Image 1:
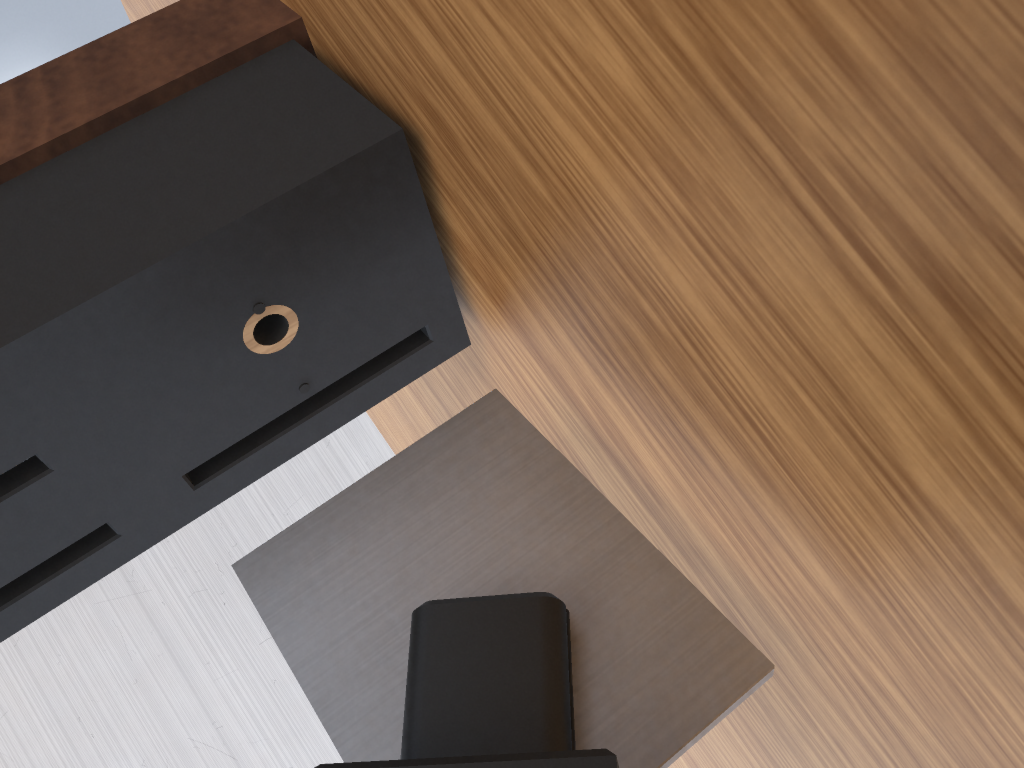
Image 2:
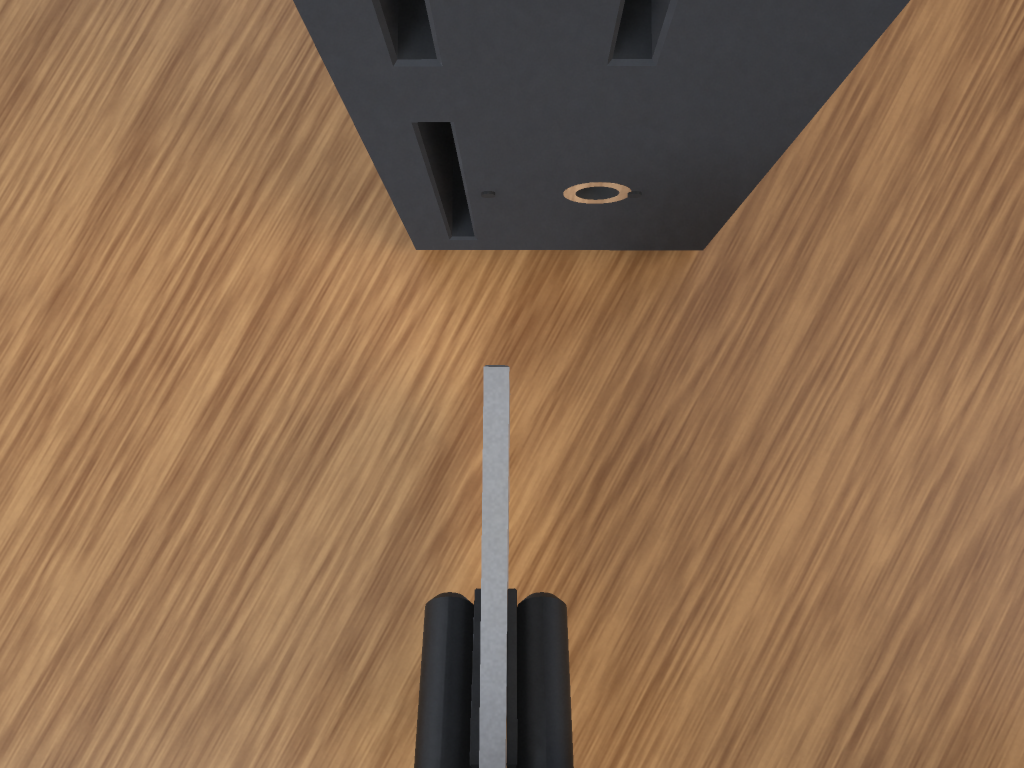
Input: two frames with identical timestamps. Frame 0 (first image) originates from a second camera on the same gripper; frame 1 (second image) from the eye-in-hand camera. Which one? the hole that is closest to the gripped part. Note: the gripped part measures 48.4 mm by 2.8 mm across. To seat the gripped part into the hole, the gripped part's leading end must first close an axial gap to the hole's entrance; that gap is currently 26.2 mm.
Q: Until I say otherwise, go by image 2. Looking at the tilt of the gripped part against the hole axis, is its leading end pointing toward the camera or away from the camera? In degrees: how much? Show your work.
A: Leading end at [499, 381]
50 mm back along its center line: [495, 760]
If it were straight, that would be at [497, 762]
The difference has a component of 2.9 px away from the camera
At about 2.54 px/mm, that's 2.9 / 2.54 = 1.1 mm
Its back end leans asin(1.1 / 50) = 1° that way, so its leading end points toward the camera
Answer: Toward, 1°
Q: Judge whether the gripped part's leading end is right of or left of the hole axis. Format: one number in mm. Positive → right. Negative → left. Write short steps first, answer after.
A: Leading end at [499, 381], hole at [451, 193]
Gap along the axis ≈ 26.2 mm
Pushed straight in, it lands at [500, 193]
Its miss has a component of 49.5 px right
Scale that way ≈ 7.22 px/mm
Offset = 49.5 / 7.22 = 6.9 mm
Answer: 6.9
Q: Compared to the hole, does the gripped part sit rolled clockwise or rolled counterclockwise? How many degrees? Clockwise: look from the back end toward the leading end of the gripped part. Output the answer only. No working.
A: Clockwise, 1°
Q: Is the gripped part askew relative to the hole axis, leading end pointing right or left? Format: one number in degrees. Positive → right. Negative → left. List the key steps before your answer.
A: Leading end at [499, 381]
50 mm back along its center line: [495, 760]
If it were straight, that would be at [497, 762]
The difference has a component of 1.5 px left
At about 7.62 px/mm, that's 1.5 / 7.62 = 0.2 mm
Its back end leans asin(0.2 / 50) = 0° that way
Answer: 0
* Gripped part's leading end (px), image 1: [371, 476]
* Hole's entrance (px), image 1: [314, 405]
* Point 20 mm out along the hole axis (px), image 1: [365, 476]
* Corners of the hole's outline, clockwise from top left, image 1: [185, 476], [426, 327], [431, 340], [195, 488]
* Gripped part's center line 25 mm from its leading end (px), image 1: [459, 588]
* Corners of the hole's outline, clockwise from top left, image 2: [416, 123], [449, 123], [474, 239], [452, 239]
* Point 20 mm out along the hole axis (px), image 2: [449, 336]
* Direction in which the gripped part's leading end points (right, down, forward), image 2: [0.01, -1.00, 0.07]
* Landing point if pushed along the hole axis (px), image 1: [301, 380]
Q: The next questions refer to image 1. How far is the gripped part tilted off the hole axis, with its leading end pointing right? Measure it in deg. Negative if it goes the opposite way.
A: -1
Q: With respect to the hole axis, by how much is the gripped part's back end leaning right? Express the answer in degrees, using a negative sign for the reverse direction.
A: 1
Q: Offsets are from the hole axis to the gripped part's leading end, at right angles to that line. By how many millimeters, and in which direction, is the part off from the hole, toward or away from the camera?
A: 6.8 mm toward the camera
